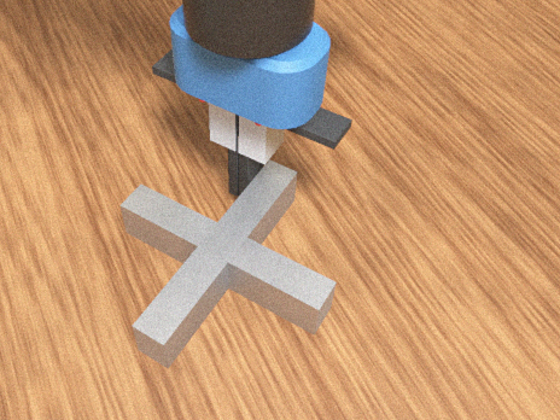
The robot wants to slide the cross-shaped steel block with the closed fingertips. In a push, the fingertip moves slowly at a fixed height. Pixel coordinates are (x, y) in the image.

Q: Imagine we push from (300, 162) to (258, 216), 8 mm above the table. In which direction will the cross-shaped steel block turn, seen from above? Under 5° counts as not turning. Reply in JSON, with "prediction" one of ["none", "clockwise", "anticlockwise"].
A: {"prediction": "none"}

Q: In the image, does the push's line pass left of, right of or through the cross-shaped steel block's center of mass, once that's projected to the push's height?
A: Through it

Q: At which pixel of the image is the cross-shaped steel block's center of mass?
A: (223, 255)

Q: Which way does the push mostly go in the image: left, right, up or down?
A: down
